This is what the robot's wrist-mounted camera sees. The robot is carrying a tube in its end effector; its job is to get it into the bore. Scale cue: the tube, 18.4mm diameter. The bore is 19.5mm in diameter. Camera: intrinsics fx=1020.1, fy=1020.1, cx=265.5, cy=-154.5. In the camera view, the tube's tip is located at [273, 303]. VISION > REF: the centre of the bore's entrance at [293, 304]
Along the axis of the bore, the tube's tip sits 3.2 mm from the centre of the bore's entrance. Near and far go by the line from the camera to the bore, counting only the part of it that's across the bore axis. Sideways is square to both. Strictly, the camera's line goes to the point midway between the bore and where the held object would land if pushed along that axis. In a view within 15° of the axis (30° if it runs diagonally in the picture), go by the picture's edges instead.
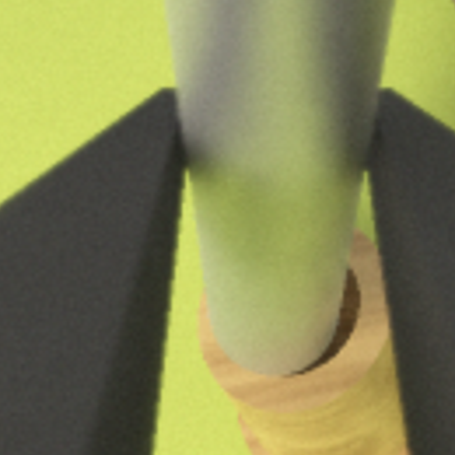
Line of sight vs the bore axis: 30 degrees
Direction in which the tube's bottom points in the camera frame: [0.00, 0.65, 0.76]
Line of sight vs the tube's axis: 16 degrees
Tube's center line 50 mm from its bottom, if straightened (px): [150, 87]
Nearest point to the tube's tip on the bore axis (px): [287, 294]
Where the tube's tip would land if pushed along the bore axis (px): [279, 314]
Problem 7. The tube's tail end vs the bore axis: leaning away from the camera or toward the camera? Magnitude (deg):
Toward, 17 degrees
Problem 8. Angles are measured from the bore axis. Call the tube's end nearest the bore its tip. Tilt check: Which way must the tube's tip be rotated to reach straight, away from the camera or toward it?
The tip must be rotated 17° toward the camera.
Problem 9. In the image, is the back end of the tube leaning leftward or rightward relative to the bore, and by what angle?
Rightward, 9°
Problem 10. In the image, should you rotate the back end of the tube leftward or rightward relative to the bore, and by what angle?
Leftward, 9°
